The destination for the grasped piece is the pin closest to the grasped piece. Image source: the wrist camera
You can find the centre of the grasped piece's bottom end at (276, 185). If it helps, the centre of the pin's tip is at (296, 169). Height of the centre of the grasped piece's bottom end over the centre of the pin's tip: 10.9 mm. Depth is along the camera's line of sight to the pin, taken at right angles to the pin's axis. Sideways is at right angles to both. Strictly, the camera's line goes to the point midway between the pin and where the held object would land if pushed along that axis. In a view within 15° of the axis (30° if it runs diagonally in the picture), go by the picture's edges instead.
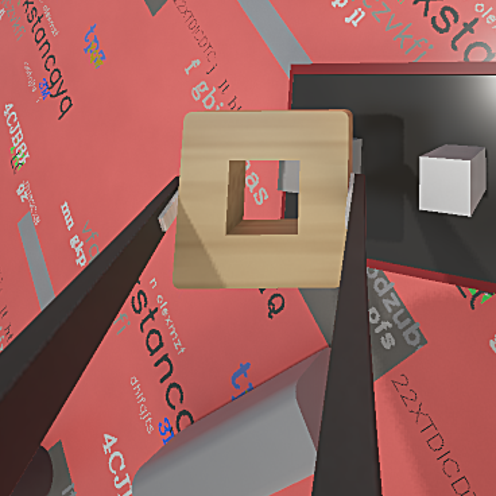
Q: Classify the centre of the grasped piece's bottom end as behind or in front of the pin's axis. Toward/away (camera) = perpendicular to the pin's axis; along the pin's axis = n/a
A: Behind
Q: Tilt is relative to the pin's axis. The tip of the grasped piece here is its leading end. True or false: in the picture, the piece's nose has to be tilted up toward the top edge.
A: False
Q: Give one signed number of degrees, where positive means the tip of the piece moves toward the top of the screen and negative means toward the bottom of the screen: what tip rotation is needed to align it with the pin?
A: -7
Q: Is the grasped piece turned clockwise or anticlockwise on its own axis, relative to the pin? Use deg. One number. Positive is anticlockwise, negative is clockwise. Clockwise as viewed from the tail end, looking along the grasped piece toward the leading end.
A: 1
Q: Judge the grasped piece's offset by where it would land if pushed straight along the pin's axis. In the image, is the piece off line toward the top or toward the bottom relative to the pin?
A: Toward the bottom
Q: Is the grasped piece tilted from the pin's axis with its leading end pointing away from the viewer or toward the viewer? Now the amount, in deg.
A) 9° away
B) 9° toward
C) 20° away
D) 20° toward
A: C
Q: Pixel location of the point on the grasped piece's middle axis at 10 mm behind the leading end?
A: (267, 193)
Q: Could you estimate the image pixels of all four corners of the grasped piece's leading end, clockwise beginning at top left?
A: (206, 110), (352, 109), (351, 265), (196, 267)
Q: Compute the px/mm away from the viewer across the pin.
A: 2.3
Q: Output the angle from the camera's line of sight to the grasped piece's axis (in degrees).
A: 20°
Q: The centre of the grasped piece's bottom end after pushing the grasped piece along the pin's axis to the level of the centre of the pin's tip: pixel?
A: (295, 179)
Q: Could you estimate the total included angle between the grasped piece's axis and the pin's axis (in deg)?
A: 22°
